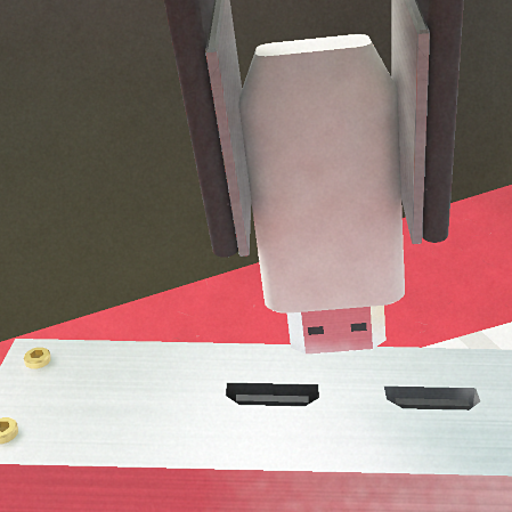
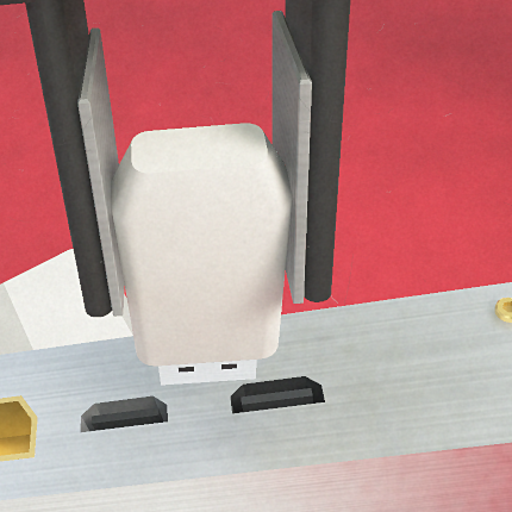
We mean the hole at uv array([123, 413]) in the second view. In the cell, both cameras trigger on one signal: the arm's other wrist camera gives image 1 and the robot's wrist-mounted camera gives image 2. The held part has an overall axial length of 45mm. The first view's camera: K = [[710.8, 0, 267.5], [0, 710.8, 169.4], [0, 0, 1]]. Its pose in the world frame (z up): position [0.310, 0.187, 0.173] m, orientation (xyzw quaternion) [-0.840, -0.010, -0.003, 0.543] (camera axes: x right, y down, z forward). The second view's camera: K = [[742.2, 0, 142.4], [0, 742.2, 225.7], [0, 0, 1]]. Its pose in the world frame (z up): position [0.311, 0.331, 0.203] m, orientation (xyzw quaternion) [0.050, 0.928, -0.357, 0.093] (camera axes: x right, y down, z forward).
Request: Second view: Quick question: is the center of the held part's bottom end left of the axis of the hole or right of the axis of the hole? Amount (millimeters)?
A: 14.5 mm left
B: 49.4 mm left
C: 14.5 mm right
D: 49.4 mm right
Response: C
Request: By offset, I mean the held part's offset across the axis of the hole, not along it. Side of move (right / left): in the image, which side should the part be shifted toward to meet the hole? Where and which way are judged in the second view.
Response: Left
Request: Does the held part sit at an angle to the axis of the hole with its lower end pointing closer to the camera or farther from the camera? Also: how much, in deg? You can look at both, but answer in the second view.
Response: 3° farther
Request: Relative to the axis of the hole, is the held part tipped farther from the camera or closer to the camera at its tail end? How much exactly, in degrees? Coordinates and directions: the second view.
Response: 3° closer
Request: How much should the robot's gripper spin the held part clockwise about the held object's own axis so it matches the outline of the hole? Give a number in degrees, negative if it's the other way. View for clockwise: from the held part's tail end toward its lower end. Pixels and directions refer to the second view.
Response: 0
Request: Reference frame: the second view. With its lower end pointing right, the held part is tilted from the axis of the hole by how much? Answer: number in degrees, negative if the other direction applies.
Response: -7
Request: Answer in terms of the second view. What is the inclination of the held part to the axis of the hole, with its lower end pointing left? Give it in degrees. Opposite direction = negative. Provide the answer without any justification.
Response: 7
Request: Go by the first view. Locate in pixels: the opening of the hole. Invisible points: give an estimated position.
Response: (432, 398)
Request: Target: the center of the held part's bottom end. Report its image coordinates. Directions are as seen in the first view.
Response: (338, 343)
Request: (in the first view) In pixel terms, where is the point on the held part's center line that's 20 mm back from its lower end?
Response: (327, 224)
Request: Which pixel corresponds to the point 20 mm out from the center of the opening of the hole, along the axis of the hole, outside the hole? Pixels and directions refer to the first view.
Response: (448, 288)
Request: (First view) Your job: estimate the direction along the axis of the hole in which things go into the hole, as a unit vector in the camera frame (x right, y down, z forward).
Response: [-0.02, 0.91, 0.41]
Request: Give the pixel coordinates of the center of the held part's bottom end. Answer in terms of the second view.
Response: (206, 369)
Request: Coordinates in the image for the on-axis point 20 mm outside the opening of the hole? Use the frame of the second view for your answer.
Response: (91, 347)
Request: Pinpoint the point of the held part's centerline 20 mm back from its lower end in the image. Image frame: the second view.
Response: (203, 290)
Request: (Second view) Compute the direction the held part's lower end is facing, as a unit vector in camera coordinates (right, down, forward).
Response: [0.08, 0.66, 0.75]
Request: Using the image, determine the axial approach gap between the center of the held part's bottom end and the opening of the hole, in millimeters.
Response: 9.9
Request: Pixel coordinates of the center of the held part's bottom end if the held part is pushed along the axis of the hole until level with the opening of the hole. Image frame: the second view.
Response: (215, 401)
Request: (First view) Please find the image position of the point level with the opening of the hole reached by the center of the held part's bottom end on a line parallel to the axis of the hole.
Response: (334, 395)
